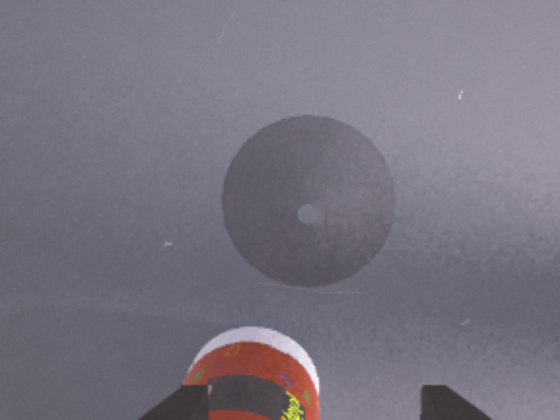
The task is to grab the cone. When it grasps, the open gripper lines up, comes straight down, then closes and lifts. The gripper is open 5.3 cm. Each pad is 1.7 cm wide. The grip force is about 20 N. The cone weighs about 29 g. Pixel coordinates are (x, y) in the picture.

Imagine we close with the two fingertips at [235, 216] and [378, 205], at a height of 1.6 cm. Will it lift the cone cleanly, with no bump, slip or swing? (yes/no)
no
